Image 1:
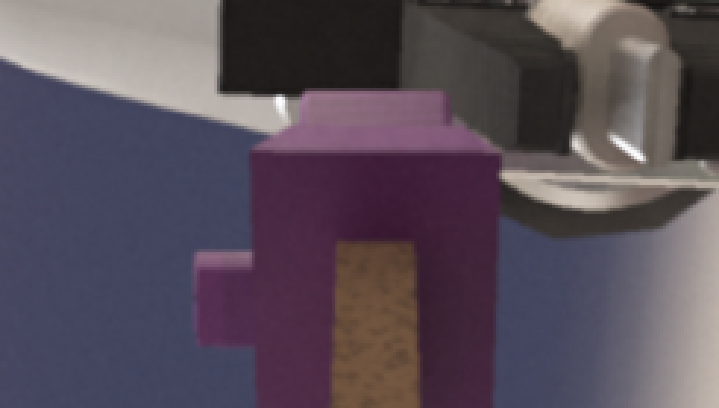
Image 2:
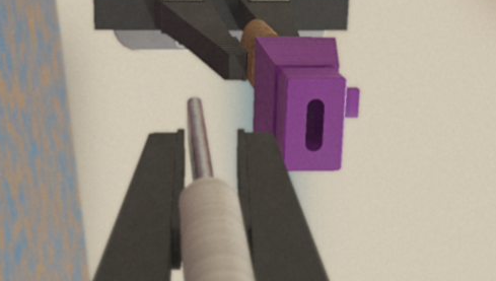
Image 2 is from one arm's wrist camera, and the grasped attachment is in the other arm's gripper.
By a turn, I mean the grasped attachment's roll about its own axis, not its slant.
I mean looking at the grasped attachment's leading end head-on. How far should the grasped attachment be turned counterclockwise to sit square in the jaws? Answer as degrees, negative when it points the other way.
0

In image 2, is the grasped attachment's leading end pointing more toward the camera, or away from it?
toward

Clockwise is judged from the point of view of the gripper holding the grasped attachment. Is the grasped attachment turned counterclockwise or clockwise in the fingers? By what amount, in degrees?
0 degrees
